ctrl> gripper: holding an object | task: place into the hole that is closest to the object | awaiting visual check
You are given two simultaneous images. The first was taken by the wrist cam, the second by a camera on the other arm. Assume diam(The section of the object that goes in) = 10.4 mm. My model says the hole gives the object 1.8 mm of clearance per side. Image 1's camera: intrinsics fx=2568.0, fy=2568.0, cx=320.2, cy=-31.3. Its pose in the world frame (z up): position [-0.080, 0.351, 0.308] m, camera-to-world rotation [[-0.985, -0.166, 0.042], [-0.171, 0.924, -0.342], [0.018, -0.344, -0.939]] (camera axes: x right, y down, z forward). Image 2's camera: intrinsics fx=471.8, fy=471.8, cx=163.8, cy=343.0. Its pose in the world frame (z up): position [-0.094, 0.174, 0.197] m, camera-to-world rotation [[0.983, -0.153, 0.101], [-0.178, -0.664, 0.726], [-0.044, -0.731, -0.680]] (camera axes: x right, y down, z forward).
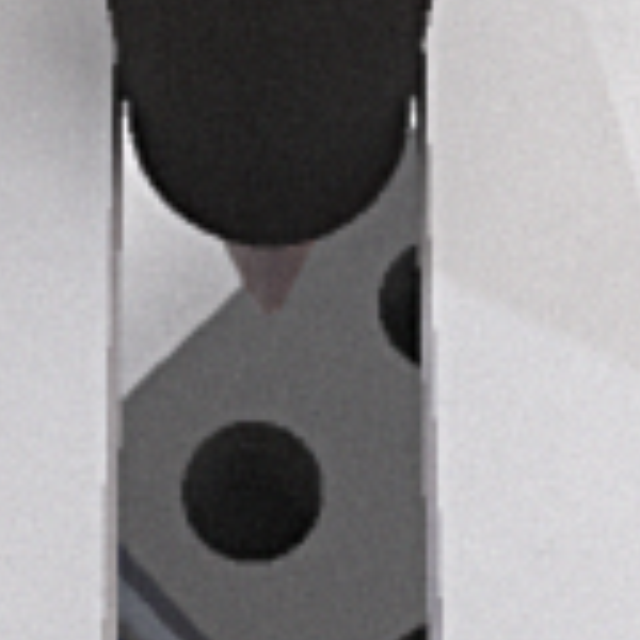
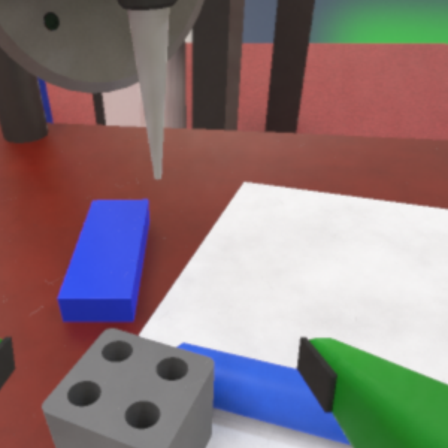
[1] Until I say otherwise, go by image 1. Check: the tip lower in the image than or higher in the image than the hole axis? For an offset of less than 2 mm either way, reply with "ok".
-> ok

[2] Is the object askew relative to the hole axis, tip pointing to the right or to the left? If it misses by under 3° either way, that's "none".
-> none
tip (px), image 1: x=268, y=300
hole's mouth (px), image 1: x=252, y=491
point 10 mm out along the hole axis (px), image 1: x=252, y=475
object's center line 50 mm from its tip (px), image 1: x=269, y=76
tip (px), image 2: x=158, y=178
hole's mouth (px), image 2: x=172, y=368
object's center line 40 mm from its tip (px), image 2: x=149, y=22
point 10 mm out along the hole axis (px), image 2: x=171, y=351
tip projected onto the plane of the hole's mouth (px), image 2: x=168, y=369
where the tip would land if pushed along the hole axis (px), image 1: x=269, y=490
